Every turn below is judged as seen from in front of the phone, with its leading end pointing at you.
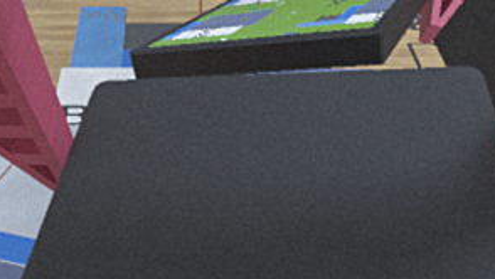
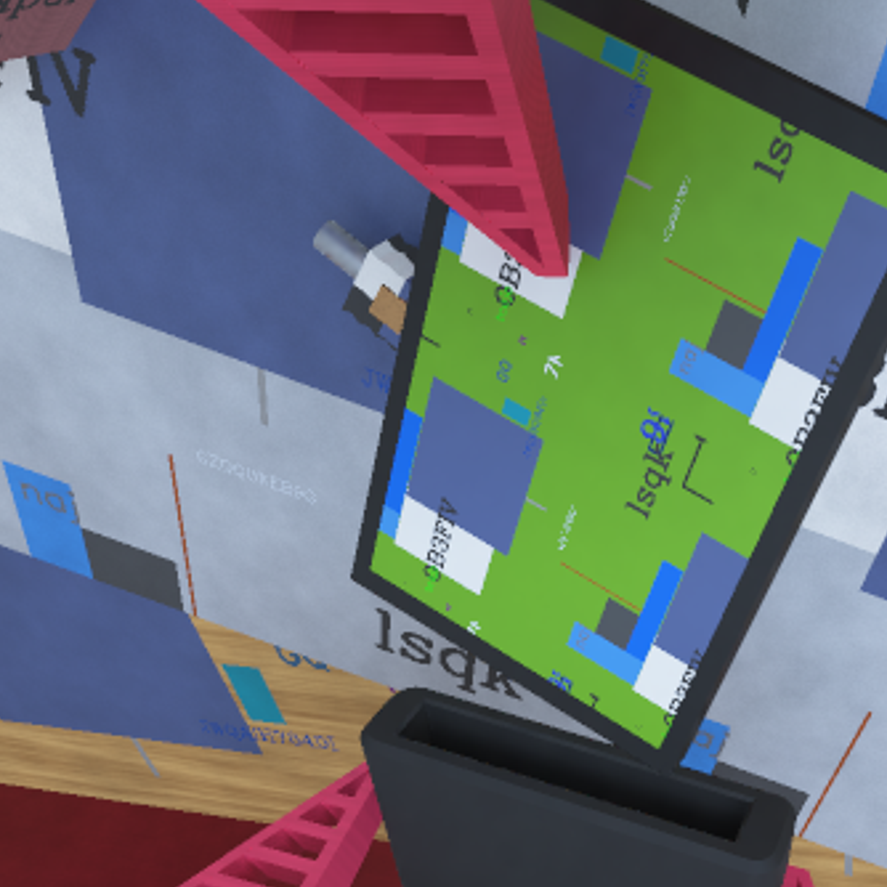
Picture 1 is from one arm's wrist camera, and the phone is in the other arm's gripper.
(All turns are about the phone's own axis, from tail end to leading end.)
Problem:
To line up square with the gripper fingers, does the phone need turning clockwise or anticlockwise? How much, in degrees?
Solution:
Clockwise, 22°
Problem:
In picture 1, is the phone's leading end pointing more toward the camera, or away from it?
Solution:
Toward
